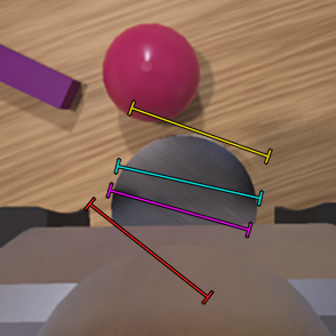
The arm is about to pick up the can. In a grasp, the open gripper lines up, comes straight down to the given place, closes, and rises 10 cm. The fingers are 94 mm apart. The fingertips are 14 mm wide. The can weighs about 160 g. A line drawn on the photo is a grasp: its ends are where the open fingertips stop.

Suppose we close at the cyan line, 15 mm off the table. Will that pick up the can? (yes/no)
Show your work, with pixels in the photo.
Open fingertips: (117, 166) and (260, 198)
Way in: clear.
The fingers overlap it by 20 mm from their tips.
Width at the pads: 84 mm
Once gripped, the pads press on it about 5° from head-on.
Weight: about 160 g
Center of mass: (184, 200), 12 mm horizontally from the middle of where it's gripped
The pads can hold that.
Answer: yes
